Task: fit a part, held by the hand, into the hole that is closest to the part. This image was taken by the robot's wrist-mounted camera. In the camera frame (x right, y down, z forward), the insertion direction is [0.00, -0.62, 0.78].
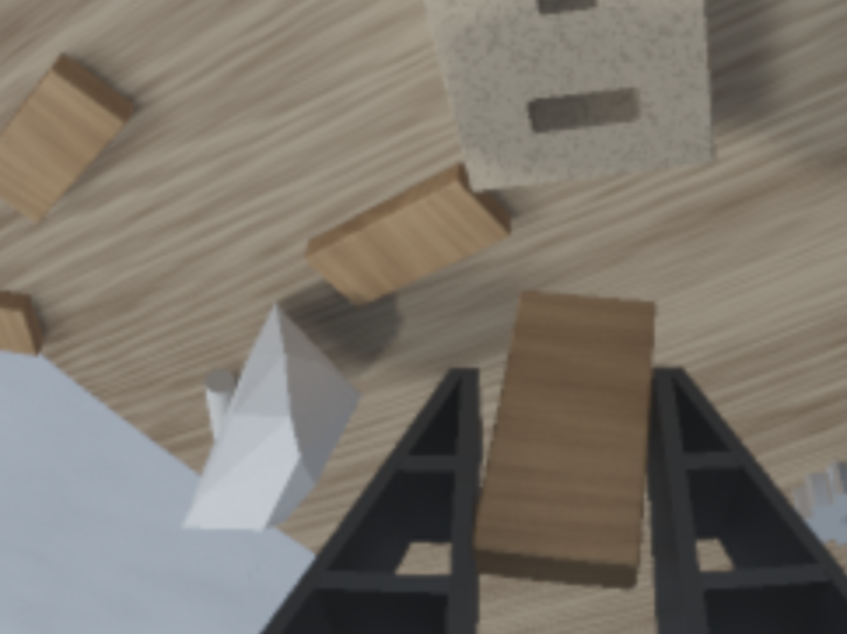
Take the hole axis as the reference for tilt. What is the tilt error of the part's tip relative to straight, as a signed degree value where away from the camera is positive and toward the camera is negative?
+5°
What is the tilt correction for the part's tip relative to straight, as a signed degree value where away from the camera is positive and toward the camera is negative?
-5°
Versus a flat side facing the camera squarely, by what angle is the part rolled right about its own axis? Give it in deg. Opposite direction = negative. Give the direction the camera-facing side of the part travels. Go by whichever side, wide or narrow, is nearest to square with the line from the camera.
-2
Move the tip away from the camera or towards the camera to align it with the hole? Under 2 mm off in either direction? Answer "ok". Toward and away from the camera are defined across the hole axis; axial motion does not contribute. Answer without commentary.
away
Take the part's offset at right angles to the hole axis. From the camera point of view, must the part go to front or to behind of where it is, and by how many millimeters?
To behind, 3.4 mm
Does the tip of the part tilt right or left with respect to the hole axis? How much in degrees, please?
right, 7°
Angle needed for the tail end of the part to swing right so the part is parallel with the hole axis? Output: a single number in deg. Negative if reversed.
7
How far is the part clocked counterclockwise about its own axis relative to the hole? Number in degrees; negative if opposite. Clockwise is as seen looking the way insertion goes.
-9
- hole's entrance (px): (585, 110)
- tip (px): (587, 310)
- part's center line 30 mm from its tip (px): (560, 518)
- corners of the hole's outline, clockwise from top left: (525, 100), (639, 85), (643, 120), (532, 134)
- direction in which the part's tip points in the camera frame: [0.13, -0.56, 0.82]
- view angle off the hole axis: 39°
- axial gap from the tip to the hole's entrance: 42.9 mm
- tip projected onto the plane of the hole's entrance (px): (574, 93)
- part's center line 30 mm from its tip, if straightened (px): (598, 530)
